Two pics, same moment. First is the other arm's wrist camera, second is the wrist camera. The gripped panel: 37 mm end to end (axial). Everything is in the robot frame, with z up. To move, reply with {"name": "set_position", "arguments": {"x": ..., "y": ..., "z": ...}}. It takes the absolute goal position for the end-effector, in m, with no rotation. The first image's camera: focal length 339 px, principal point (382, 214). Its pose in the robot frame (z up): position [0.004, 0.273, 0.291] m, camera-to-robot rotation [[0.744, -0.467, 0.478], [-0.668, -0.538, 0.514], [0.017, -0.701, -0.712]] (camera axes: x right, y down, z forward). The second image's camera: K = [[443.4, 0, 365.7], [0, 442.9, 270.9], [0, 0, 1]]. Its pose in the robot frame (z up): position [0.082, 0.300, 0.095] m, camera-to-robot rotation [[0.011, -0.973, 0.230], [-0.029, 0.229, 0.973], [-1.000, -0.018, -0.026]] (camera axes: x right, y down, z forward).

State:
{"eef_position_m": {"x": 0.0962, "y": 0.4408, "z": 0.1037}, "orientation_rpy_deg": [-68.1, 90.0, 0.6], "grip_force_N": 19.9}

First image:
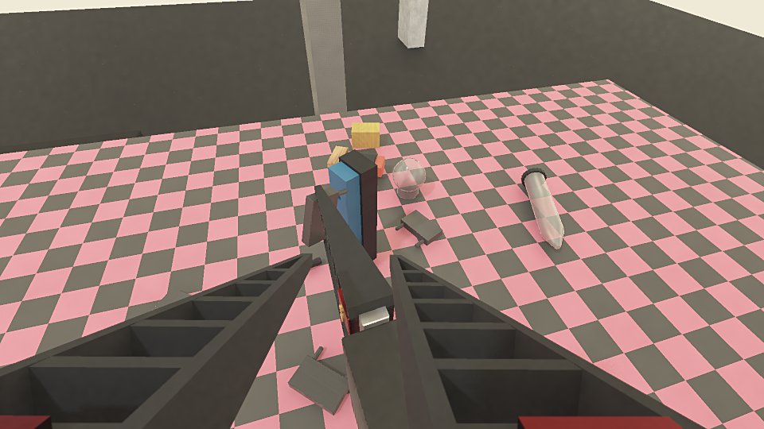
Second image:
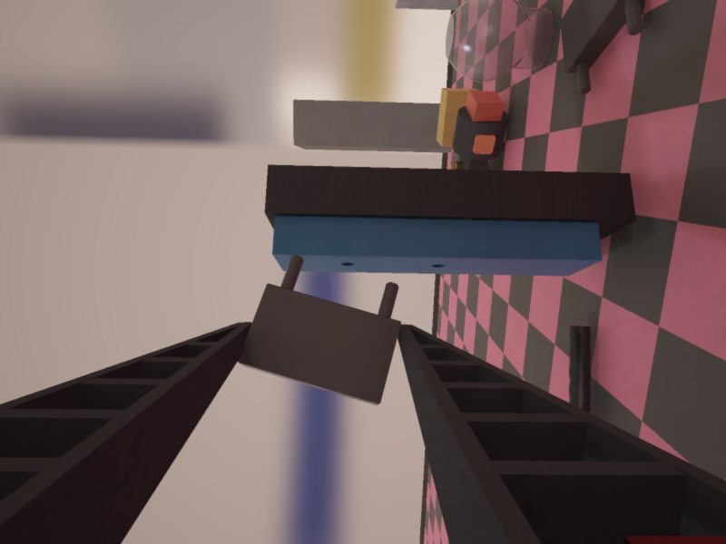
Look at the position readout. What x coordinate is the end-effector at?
0.0962 m
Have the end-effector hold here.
{"name": "set_position", "arguments": {"x": 0.0962, "y": 0.4408, "z": 0.1037}}
